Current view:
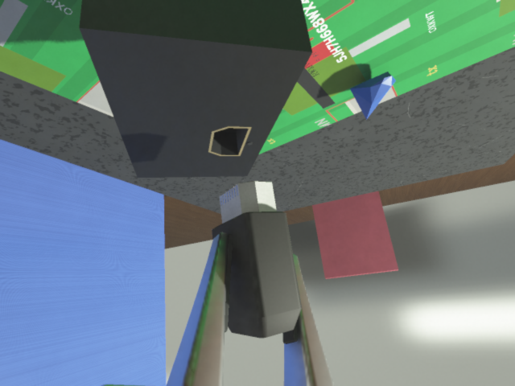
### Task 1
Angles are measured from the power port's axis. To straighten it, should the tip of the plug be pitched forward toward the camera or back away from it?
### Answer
The tip should be pitched back away from the camera.
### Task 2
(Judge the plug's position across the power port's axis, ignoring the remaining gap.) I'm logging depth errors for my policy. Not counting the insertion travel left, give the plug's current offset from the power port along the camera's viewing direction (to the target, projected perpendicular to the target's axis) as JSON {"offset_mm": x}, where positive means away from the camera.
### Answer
{"offset_mm": -2.5}
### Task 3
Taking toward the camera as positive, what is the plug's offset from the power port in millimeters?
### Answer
2.5 mm
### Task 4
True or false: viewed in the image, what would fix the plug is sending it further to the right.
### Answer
False
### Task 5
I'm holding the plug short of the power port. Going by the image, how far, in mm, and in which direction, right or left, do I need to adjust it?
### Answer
3.8 mm, left
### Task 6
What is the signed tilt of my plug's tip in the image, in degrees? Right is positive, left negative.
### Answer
-2°
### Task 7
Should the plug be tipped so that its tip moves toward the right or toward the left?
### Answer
Its tip should move toward the right.
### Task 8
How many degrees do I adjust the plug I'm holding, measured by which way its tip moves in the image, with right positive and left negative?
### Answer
2°
